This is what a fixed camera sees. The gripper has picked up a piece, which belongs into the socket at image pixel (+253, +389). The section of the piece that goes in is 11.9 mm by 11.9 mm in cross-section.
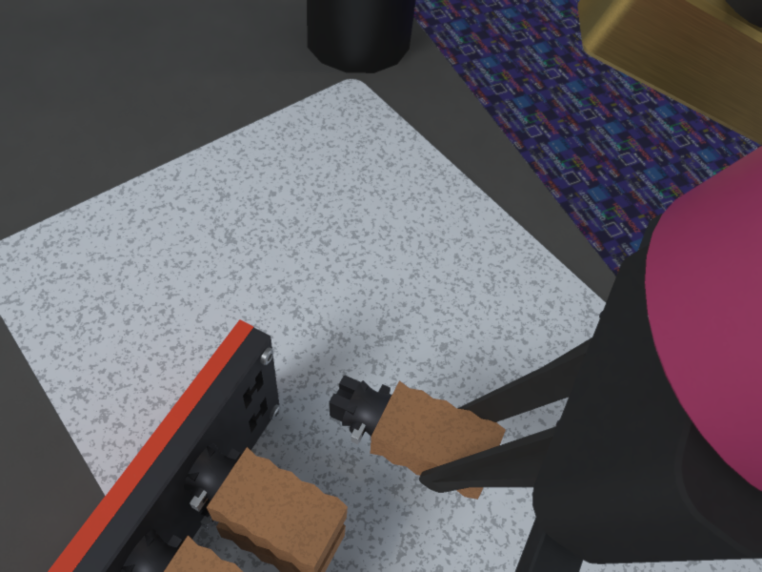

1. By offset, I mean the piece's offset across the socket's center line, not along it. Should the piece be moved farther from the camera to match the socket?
Yes
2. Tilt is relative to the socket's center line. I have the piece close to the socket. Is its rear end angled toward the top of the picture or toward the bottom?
Top
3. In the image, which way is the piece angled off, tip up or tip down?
Tip down
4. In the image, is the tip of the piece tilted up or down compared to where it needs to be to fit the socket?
down
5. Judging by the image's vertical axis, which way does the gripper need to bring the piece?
Down
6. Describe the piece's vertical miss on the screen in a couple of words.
Too far up
